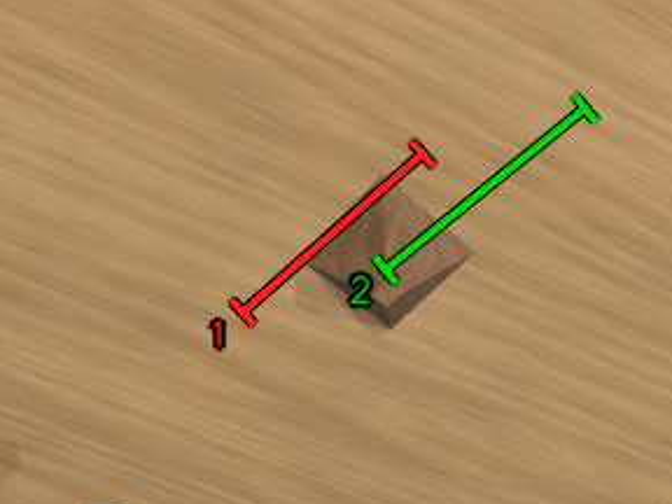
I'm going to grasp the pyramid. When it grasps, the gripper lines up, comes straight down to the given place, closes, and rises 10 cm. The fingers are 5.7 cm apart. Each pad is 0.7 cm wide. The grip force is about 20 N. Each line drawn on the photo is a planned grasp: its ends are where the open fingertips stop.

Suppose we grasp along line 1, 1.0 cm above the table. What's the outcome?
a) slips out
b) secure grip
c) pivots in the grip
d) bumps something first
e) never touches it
e
